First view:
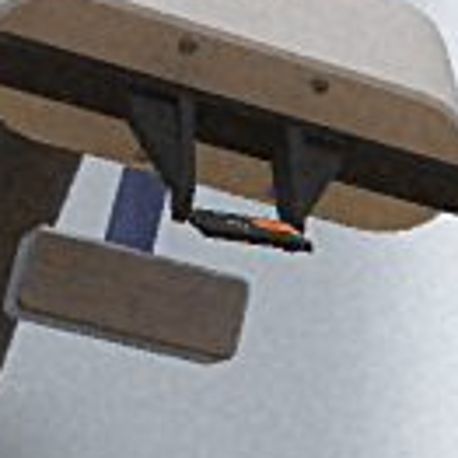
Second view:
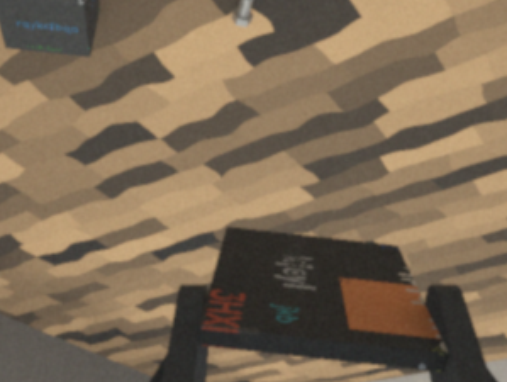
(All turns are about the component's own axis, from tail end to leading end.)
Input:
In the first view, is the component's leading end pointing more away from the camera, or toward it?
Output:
Toward
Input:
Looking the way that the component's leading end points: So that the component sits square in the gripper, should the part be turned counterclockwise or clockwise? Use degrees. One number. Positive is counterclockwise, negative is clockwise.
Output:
6
